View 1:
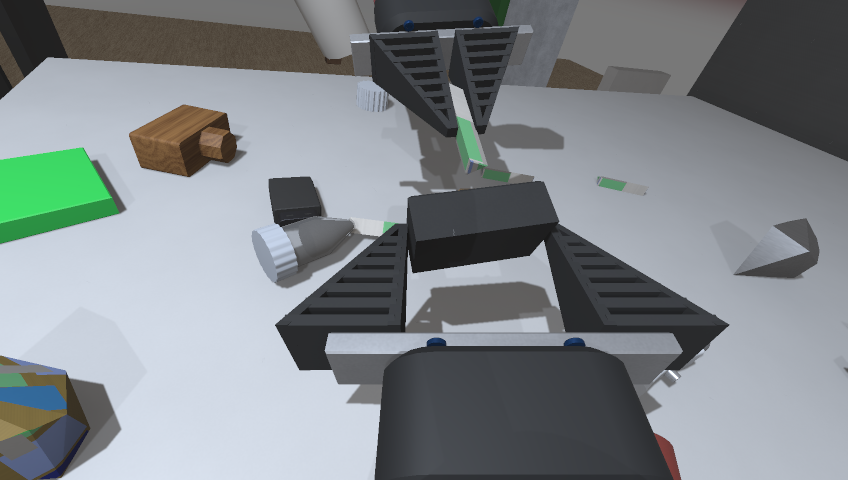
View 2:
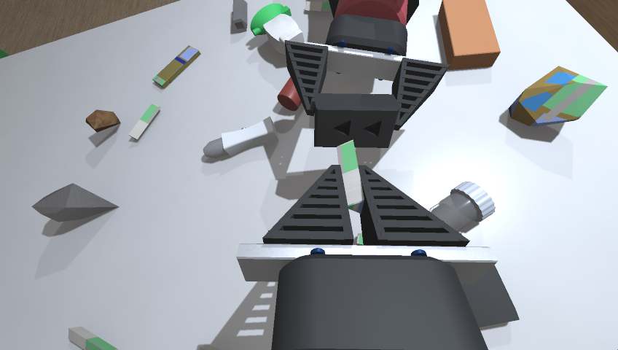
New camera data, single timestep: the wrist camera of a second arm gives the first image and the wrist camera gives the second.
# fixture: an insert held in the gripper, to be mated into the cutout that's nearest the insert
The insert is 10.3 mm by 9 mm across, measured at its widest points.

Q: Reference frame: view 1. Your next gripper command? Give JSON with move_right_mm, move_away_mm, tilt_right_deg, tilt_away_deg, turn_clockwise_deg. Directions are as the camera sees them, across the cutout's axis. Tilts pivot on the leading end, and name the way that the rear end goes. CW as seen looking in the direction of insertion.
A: {"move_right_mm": 0.0, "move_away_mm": 0.0, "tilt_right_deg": 0, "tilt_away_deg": 0, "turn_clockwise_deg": 0}
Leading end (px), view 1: (474, 167)
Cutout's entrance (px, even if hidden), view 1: (485, 204)
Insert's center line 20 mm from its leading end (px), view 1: (463, 131)
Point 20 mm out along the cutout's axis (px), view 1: (473, 164)
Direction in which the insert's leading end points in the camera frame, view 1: [0.18, 0.89, -0.41]
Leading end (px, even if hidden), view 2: (346, 146)
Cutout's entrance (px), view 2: (344, 128)
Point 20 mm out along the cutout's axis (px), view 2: (347, 148)
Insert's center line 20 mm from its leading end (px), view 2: (350, 169)
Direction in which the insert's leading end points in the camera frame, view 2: [0.01, -0.69, 0.72]
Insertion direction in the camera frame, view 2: [0.01, -0.69, 0.72]
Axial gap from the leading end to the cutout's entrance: 18.3 mm
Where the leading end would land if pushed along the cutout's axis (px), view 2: (344, 128)
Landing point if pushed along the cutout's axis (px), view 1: (485, 204)
